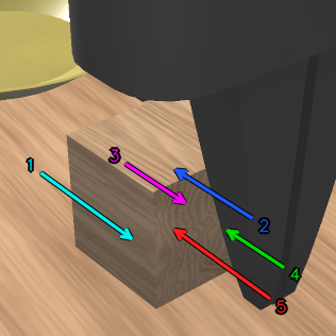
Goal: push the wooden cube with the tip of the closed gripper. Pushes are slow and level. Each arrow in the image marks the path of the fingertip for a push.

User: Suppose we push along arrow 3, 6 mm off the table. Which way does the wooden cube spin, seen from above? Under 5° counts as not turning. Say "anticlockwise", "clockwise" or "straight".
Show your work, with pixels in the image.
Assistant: The push goes from (126, 164) to (183, 202).
In the image, it goes mostly right.
The center of mass is at (165, 196). Projected to the push's height, it's at (166, 239).
The push's line passes above the center of mass.
Pushing right, above the center of mass, turns it clockwise.
Answer: clockwise
